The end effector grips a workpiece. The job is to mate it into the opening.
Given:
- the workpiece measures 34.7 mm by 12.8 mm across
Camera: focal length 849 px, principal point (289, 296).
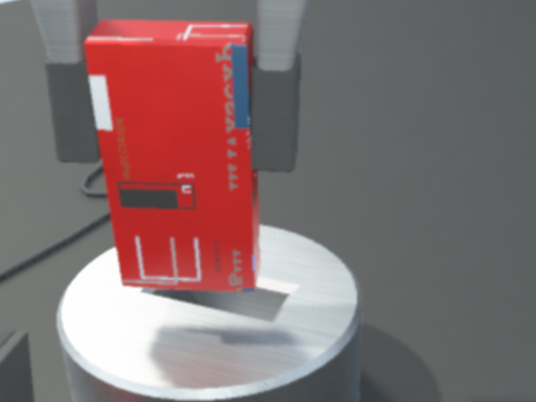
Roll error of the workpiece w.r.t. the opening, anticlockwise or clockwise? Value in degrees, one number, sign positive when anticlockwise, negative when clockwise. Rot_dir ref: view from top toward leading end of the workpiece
17
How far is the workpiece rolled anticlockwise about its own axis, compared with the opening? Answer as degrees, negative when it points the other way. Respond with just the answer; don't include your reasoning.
17
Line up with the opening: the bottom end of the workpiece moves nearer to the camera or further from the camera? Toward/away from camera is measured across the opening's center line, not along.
Further
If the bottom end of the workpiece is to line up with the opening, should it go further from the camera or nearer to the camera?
Further
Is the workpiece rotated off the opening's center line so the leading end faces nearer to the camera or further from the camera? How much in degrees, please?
Further, 3 deg
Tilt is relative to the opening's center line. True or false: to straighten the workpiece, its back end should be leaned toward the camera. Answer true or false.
false
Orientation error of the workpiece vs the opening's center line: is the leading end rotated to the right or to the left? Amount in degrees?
0 deg
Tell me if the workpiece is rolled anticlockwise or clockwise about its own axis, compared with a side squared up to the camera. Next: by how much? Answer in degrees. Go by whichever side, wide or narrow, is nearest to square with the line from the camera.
Clockwise, 12 deg
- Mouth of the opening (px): (219, 288)
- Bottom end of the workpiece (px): (192, 277)
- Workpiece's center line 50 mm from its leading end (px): (176, 99)
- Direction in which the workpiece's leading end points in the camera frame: [0.00, 0.80, 0.60]
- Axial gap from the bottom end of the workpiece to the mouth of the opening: 12 mm
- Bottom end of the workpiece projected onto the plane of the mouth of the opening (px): (195, 313)
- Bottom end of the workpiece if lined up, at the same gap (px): (216, 253)
